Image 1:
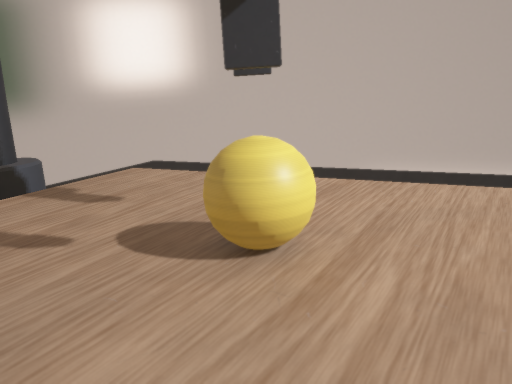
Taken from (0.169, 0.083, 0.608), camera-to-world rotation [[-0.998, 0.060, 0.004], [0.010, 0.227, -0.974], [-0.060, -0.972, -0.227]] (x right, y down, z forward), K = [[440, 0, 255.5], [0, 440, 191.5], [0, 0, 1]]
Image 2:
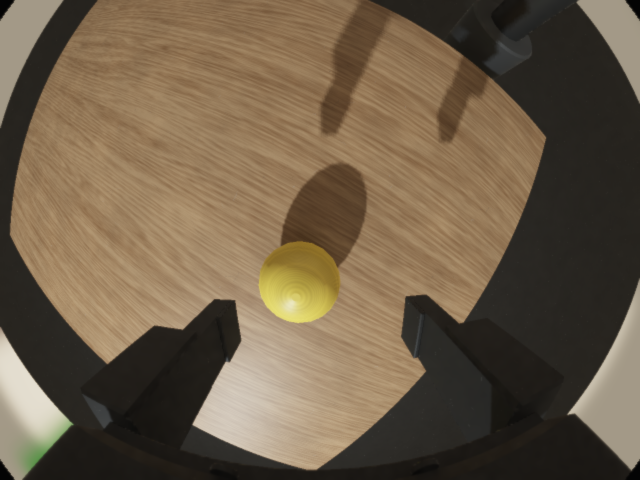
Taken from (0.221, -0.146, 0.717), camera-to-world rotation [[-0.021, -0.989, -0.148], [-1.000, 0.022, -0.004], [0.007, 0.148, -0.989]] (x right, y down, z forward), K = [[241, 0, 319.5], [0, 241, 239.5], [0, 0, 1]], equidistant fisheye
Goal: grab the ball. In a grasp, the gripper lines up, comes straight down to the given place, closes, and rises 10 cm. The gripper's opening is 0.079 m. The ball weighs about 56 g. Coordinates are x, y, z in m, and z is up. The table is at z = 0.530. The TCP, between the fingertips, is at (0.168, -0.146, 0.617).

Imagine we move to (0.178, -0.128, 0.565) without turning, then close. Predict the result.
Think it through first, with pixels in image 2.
Open fingertips: (235, 271) and (351, 270)
Their height above the table: 0.035 m
Way in: clear.
The fingers overlap it by 0.021 m from their tips.
Width at the pads: 0.054 m
Once gripped, the pads press on it about 10° from head-on.
Weight: about 56 g
Center of mass: (299, 282), 0.009 m horizontally from the middle of where it's gripped
The pads can hold that.
Answer: It's held firmly, and lifts cleanly.

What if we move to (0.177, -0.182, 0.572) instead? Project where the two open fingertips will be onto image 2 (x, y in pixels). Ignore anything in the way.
(313, 275) and (430, 269)

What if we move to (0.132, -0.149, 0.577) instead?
(266, 339) and (382, 336)

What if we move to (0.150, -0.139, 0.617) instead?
(231, 350) and (386, 349)

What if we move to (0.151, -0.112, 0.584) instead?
(209, 317) and (330, 320)

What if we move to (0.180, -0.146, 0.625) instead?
(229, 304) and (411, 300)

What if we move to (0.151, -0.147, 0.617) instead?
(244, 348) and (400, 345)

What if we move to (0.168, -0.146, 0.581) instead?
(256, 294) and (384, 291)
